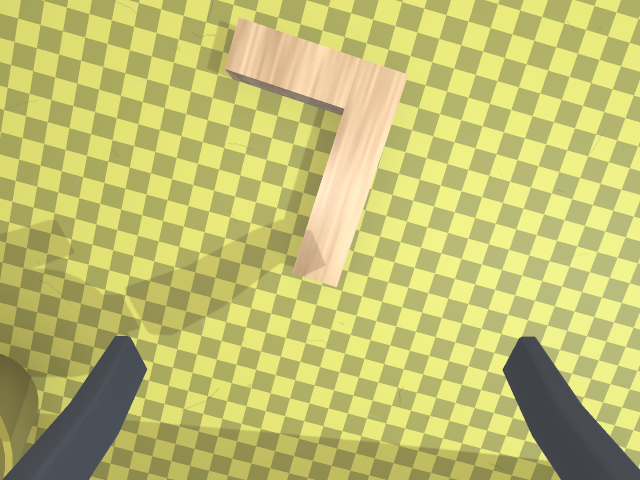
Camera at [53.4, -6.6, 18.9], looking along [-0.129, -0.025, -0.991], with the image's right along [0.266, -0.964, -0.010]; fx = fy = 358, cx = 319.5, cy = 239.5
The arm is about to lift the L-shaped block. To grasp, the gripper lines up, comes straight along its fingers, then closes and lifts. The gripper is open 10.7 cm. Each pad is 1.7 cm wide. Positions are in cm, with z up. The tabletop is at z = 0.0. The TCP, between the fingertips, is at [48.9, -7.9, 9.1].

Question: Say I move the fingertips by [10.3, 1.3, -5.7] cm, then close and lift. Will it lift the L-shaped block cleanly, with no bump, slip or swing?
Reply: No
